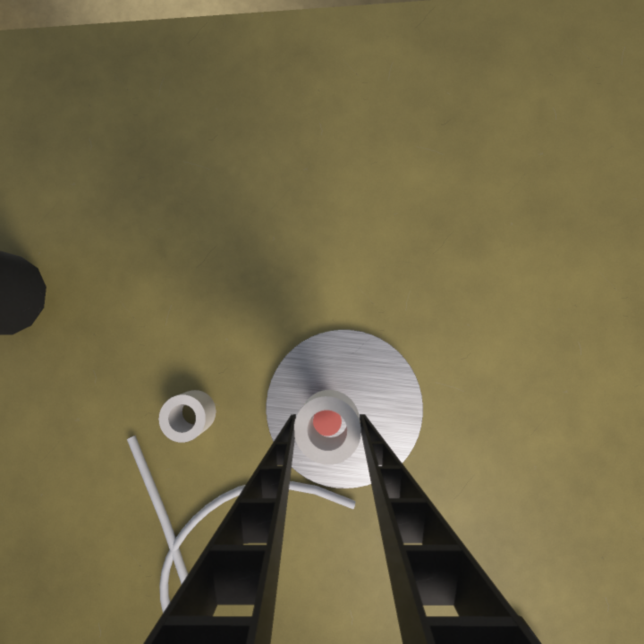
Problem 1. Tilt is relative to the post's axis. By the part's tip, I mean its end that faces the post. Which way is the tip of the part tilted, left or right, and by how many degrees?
Right, 6 degrees

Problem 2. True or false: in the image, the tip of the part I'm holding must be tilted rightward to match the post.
False

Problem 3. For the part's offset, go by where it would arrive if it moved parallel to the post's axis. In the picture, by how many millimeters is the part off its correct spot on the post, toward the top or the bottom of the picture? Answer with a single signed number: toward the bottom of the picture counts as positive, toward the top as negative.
-5.7 mm

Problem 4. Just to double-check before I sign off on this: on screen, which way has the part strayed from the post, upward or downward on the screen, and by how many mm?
Upward, 5.7 mm

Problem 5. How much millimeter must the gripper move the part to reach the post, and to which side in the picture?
1.1 mm to the left
